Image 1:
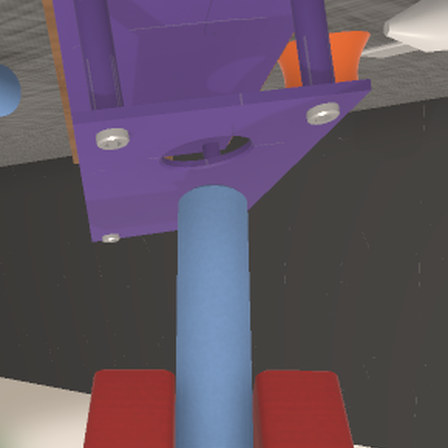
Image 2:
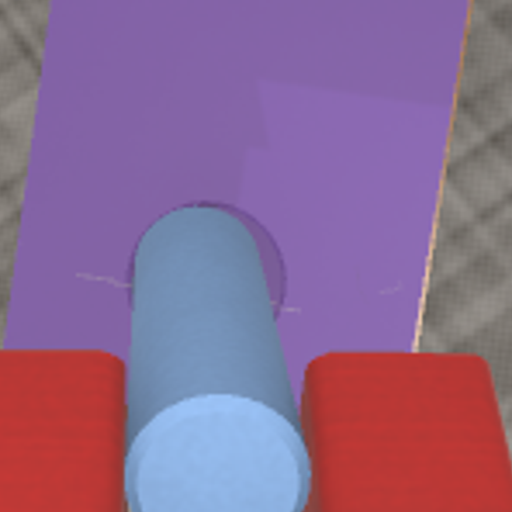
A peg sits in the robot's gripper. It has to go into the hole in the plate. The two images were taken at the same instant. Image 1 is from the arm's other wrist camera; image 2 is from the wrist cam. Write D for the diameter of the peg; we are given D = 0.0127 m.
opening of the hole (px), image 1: [206, 154]
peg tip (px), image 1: [212, 201]
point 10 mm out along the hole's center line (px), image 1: [215, 210]
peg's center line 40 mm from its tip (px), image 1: [213, 415]
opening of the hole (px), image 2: [205, 282]
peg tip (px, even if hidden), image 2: [196, 264]
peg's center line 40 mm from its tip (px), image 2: [213, 439]
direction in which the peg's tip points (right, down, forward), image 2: [0.02, -0.38, 0.93]
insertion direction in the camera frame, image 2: [0.19, -0.04, 0.98]
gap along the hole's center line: 8.1 mm
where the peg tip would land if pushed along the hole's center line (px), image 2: [206, 265]
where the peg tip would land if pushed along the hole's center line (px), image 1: [205, 157]
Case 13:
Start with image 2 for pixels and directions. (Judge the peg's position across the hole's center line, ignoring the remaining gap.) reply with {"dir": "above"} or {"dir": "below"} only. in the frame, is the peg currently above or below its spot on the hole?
{"dir": "above"}
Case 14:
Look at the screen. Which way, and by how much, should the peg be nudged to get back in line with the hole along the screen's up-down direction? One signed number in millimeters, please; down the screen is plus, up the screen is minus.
+1.7 mm
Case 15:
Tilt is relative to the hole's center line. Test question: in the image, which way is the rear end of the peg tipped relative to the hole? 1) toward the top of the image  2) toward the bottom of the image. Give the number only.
2
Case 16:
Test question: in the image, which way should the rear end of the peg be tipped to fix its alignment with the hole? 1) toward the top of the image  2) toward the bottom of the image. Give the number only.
1
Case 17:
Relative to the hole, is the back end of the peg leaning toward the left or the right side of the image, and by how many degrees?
Toward the right side, 9 degrees
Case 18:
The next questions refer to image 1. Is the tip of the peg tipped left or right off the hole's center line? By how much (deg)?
right, 7°
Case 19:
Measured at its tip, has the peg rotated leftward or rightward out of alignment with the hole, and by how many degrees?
Rightward, 7°
